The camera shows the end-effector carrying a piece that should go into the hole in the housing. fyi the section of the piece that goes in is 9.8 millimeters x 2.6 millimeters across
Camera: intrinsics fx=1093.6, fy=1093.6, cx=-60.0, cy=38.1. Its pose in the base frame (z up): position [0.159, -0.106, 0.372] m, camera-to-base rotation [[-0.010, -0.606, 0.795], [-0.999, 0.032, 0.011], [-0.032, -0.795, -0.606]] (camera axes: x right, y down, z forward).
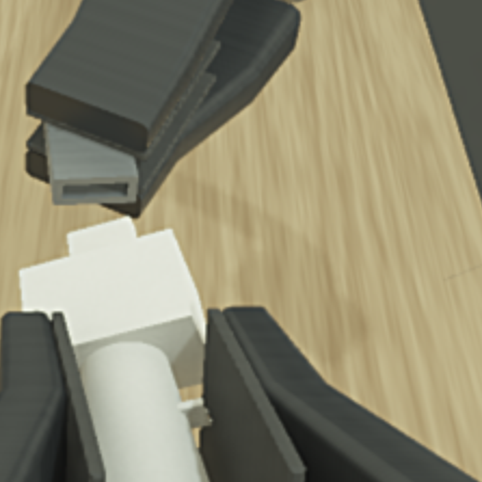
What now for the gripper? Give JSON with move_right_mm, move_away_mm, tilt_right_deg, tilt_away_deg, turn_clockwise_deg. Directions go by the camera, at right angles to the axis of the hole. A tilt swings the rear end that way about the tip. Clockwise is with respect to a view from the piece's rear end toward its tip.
{"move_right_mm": 0.1, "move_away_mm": 2.6, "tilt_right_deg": -1, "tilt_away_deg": 2, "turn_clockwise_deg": 19}
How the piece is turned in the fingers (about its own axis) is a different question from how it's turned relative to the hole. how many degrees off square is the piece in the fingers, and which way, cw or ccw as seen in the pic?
22° ccw
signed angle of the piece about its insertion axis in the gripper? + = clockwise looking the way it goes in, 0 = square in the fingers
-22°
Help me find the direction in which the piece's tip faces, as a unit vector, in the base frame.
[1.00, 0.00, 0.02]
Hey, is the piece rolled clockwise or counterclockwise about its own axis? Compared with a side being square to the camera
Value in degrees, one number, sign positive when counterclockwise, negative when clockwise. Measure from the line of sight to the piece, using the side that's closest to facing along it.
10
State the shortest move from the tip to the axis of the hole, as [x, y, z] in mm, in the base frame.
[0.1, -0.5, -2.6]
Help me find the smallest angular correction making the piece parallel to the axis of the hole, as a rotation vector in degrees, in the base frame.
[0, -2, 0]
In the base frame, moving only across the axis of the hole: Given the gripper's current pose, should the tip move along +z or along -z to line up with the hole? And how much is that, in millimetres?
-z, 3 mm
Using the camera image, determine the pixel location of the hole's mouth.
(95, 190)
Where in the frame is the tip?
(100, 230)
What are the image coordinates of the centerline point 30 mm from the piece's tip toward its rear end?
(130, 405)
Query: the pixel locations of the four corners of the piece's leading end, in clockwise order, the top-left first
(68, 233), (128, 216), (132, 227), (73, 243)
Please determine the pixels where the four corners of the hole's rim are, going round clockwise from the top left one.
(62, 185), (128, 182), (127, 196), (61, 199)
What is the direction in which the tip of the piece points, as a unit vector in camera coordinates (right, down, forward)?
[-0.02, -0.62, 0.78]
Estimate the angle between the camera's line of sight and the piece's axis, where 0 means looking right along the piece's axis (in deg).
49 degrees
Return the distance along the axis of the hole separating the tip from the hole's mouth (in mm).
10 mm
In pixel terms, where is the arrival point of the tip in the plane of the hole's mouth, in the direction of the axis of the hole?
(92, 180)
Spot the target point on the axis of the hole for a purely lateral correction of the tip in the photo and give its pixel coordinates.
(103, 241)
